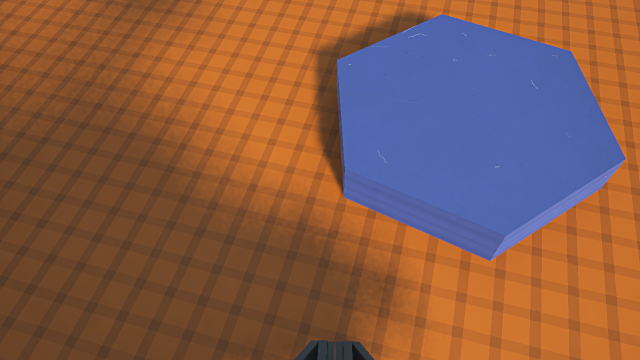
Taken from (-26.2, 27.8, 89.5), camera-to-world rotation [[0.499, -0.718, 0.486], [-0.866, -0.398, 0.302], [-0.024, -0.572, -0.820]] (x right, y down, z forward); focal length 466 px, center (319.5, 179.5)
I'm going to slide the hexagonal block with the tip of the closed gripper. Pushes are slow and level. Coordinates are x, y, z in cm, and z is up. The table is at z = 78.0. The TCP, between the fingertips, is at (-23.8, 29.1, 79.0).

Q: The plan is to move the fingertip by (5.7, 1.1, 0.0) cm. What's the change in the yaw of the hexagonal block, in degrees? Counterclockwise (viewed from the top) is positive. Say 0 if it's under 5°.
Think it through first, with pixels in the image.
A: The push goes from (335, 355) to (397, 154).
In the image, it goes mostly up.
The center of mass is at (462, 121). Projected to the push's height, it's at (465, 114).
The push's line passes left of the center of mass.
Pushing up, left of the center of mass, turns it clockwise.
Answer: -8
